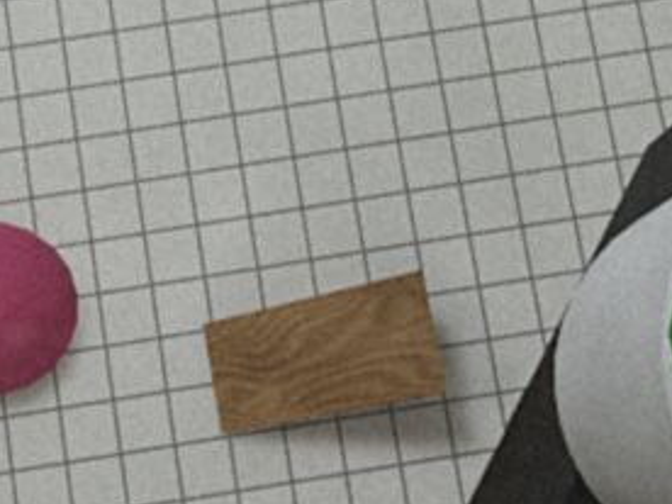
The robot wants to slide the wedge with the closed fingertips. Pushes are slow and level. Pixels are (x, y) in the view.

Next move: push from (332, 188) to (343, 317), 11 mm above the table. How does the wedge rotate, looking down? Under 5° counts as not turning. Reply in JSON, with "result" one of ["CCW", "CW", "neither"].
{"result": "neither"}
